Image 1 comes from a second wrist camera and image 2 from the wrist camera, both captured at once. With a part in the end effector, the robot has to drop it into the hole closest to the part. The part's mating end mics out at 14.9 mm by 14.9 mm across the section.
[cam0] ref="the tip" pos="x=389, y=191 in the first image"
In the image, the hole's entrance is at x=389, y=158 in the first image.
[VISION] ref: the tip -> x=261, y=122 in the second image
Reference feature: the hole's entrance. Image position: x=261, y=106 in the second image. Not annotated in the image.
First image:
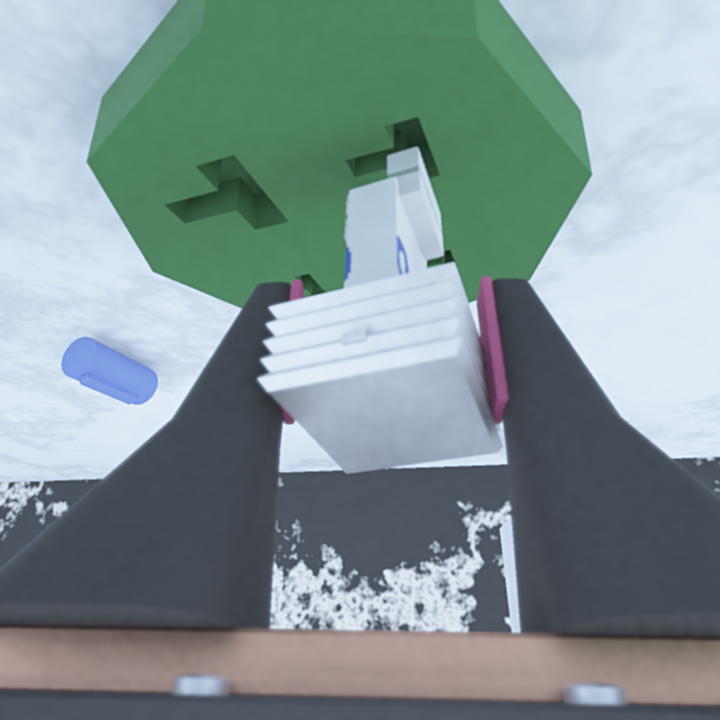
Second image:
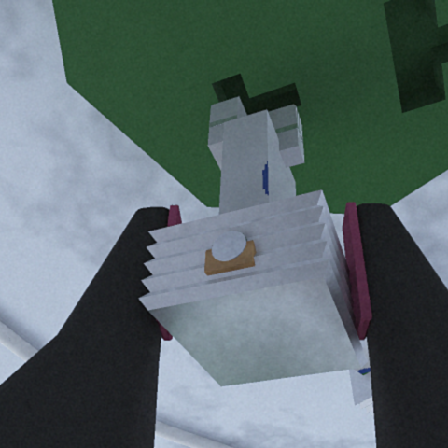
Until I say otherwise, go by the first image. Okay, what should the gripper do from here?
Tilt the part's rear end 13° farther from the camera, pivoting on its tip. Then slide it straight in.
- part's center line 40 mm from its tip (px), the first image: x=391, y=374
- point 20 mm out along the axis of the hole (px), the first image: x=390, y=250
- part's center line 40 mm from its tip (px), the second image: x=262, y=294
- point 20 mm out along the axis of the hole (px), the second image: x=261, y=154
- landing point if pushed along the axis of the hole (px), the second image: x=261, y=106
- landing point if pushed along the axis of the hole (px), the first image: x=389, y=158
